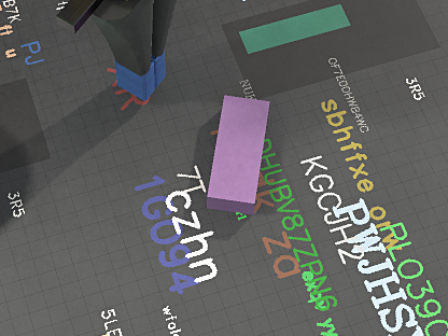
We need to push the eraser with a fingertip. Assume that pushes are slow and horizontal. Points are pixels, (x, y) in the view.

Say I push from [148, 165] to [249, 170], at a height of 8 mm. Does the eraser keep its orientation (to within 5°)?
No.
